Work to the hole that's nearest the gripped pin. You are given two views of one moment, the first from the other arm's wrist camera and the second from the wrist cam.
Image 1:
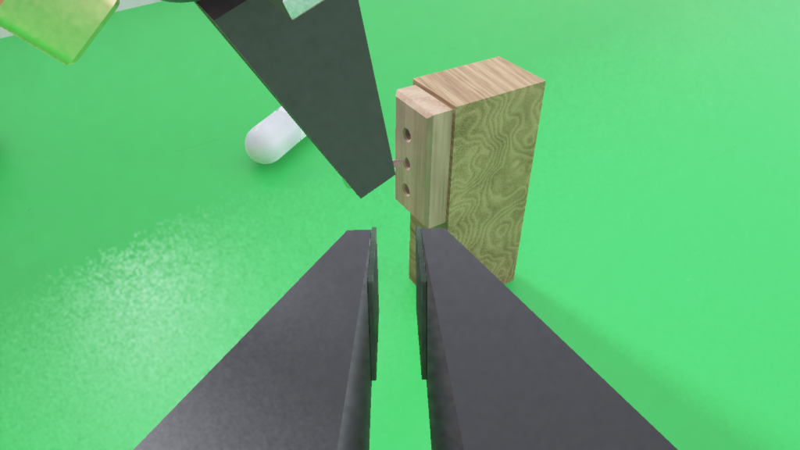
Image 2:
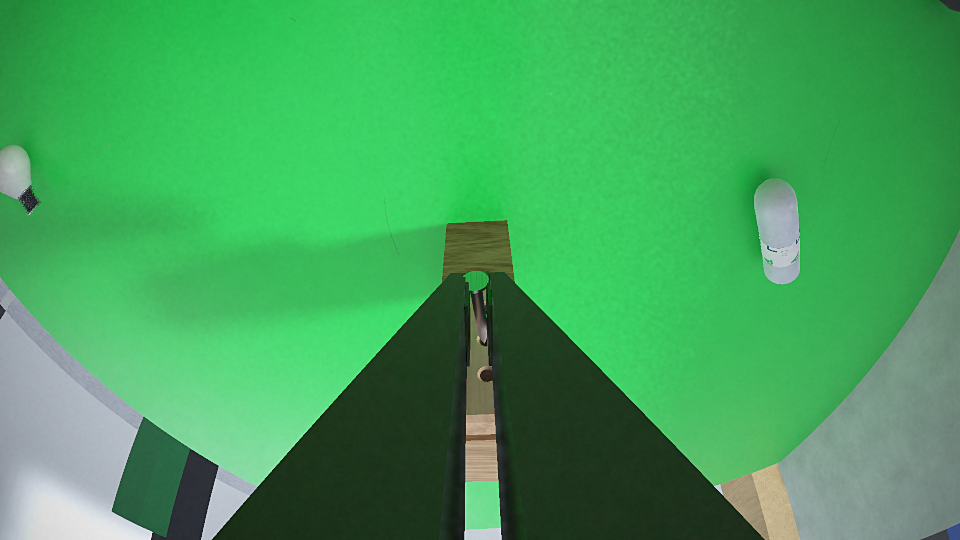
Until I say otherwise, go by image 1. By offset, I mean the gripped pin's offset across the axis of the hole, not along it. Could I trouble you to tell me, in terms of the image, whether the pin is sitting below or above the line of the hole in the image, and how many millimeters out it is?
Above, 1.6 mm

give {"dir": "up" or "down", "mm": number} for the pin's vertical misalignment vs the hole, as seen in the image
{"dir": "up", "mm": 1.6}

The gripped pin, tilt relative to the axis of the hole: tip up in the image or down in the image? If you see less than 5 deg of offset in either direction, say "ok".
ok

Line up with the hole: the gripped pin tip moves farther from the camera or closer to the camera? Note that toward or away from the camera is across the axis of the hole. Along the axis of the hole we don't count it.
Farther

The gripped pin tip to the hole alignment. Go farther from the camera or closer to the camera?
Farther

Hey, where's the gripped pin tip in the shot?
[404, 159]

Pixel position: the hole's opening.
[406, 163]

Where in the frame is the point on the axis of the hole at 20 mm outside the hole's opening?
[366, 176]

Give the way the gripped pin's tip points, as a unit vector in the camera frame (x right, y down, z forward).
[0.82, -0.33, 0.46]

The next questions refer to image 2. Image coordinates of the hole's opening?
[486, 339]

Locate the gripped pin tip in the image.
[484, 342]

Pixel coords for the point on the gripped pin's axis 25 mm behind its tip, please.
[476, 291]

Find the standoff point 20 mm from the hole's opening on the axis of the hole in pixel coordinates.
[483, 298]

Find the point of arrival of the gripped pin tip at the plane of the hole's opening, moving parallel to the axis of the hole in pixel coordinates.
[484, 344]

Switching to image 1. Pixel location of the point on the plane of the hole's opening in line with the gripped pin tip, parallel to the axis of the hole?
[407, 159]

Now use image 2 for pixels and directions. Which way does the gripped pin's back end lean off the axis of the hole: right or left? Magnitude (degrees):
Left, 3 deg

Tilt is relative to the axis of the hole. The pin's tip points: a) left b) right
b

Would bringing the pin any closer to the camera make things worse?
Yes
